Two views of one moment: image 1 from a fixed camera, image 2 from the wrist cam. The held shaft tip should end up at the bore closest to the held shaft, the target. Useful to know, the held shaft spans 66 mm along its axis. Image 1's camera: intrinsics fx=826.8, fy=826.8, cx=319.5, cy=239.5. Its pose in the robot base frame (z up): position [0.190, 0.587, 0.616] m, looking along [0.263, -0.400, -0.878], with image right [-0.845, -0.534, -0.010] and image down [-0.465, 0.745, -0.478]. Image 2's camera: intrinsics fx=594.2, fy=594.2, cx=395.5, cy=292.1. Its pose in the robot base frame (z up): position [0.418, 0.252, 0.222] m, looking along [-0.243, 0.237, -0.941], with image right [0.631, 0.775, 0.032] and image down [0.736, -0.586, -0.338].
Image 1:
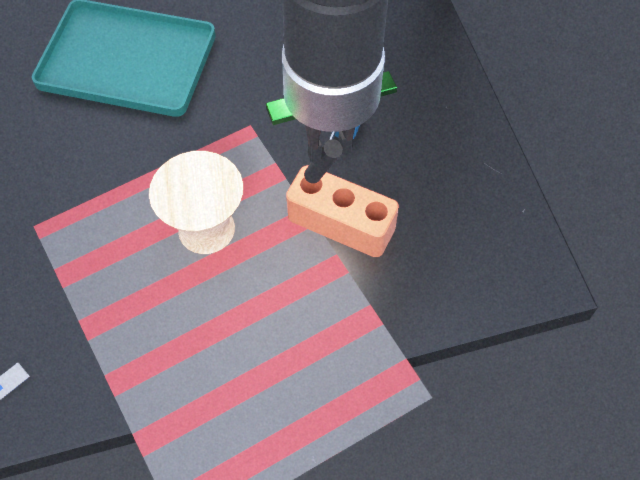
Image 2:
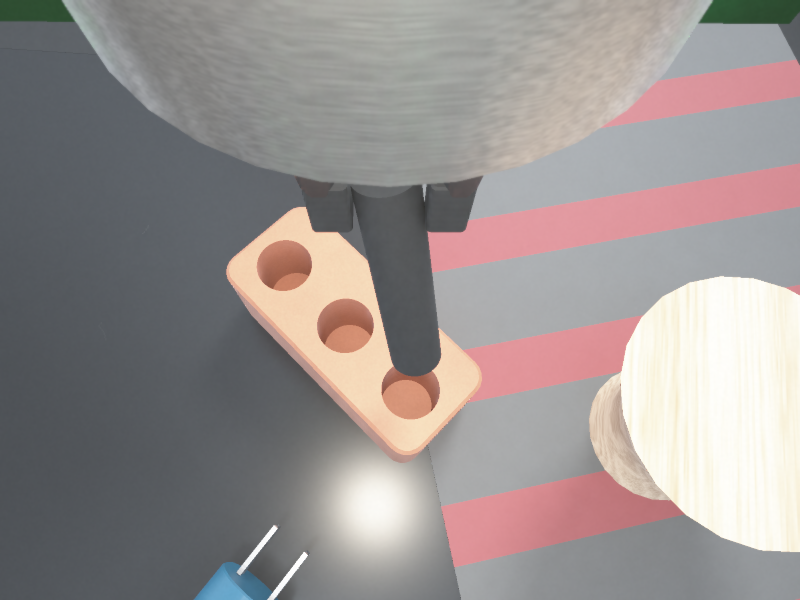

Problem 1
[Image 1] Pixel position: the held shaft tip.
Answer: (312, 174)
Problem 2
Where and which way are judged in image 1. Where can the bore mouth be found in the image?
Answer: (311, 184)
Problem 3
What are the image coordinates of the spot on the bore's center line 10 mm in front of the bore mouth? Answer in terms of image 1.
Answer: (311, 177)
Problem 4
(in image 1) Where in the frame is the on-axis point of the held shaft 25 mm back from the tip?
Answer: (320, 165)
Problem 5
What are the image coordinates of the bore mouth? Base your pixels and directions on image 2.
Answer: (410, 389)
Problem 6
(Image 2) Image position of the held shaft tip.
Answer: (415, 354)
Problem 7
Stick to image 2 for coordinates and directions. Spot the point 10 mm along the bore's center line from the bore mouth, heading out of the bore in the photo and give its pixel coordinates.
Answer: (412, 383)
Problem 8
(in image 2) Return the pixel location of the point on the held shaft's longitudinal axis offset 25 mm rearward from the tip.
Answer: (406, 299)
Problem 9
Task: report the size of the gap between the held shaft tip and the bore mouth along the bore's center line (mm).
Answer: 22.9
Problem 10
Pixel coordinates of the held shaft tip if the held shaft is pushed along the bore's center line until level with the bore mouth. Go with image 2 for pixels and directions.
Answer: (411, 371)
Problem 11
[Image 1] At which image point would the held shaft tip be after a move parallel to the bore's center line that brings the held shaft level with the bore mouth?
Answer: (313, 190)
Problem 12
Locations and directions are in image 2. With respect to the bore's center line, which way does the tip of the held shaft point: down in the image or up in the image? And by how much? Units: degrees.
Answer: 19° down
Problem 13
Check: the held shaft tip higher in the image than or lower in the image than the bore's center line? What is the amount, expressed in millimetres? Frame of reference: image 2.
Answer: 5.7 mm higher
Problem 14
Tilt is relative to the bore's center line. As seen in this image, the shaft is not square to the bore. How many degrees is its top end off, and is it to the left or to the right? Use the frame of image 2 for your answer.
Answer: 9 degrees, to the left
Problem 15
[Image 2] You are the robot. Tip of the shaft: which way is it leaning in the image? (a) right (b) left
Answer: a
